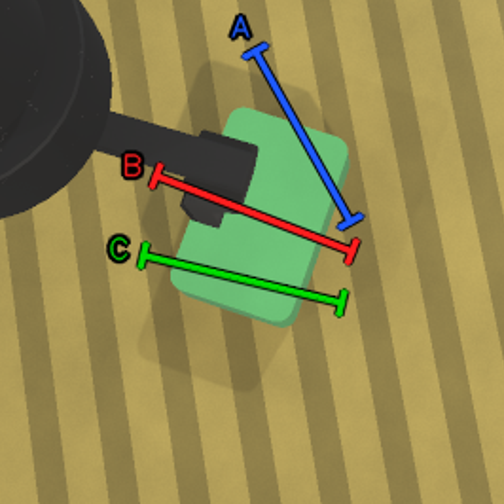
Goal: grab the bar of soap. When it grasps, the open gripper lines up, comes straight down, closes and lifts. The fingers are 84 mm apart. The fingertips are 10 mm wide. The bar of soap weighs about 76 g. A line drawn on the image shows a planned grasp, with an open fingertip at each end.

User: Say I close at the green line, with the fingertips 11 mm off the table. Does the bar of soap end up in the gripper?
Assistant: Yes
